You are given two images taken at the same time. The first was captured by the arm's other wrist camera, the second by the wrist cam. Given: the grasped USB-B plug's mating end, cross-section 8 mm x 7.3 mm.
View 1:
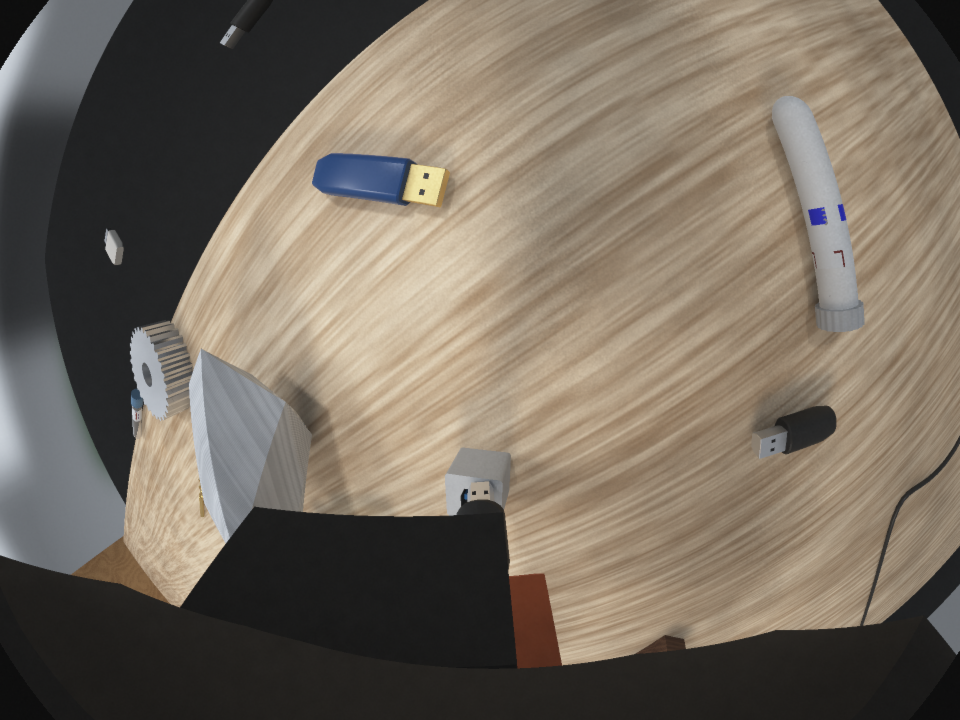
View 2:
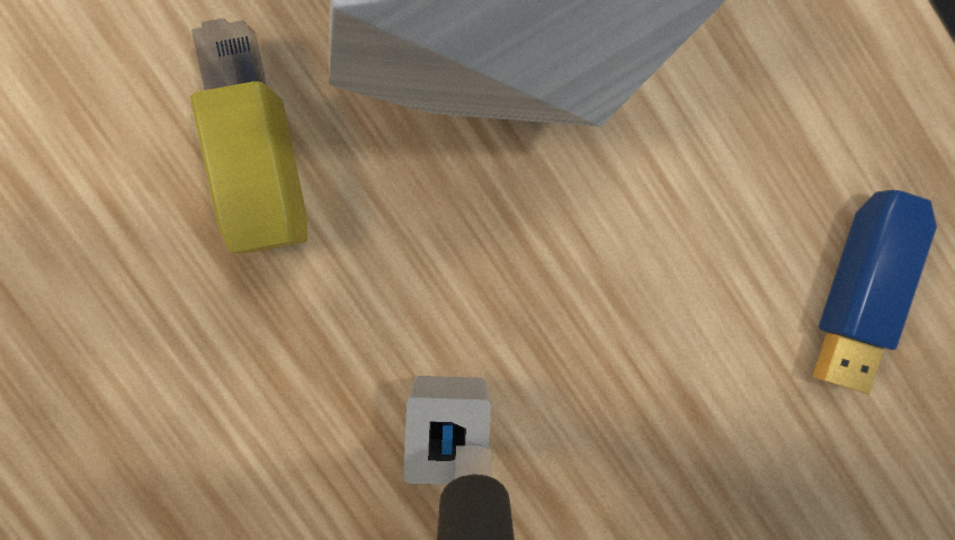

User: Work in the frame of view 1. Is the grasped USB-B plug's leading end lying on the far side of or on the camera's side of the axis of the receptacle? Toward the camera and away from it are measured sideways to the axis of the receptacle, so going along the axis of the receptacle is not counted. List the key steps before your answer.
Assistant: View 1: tip at x=480, y=490, receptacle at x=473, y=499
View 2: tip at x=474, y=460, receptacle at x=447, y=441
Let g be the gap along the axis, d the offset away from view 1's camera, and s the offset to the right in view 1
s ≈ 1.2 mm
In view 1 it looks -3.4 mm out along the axis: 0.65 g + 0.76 d - 0.01 s = -3.4
In view 2 it looks 5.9 mm across the axis (right is positive): -0.96 d - 0.29 s = 5.9
Solving: g = 2.4 mm, d = -6.5 mm
=> Camera's side
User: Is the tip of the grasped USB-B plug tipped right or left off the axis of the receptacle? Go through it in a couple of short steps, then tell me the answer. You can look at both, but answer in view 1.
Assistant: Tip at x=480, y=490
10 mm back along its center line: x=481, y=511
If it were straight, that would be at x=473, y=510
The difference has a component of 7.8 px right
At about 3.46 px/mm, that's 7.8 / 3.46 = 2.3 mm
Its tail end leans asin(2.3 / 10) = 13° that way, so its tip points left
=> Left
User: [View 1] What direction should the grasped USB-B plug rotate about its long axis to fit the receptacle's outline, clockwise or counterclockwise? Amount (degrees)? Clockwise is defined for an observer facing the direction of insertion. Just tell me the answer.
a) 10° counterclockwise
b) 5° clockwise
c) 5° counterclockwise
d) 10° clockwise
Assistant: b
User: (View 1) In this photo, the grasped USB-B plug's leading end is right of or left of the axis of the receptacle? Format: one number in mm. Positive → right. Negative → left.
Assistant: 1.2
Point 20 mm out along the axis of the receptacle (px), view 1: x=456, y=540
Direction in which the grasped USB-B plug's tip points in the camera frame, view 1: [-0.01, -0.27, 0.96]
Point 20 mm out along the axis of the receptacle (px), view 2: x=445, y=487
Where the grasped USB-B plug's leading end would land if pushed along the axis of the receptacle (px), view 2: x=473, y=456
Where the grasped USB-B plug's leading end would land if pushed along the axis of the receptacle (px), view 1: x=482, y=486
